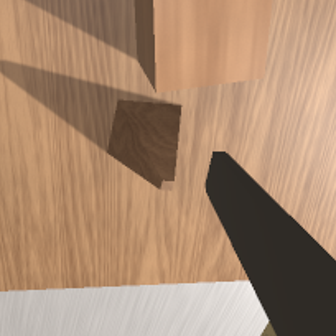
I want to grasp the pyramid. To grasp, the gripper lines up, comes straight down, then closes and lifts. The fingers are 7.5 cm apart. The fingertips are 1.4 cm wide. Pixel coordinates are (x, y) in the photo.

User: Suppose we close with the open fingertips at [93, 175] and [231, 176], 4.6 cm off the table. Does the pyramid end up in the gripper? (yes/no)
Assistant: yes
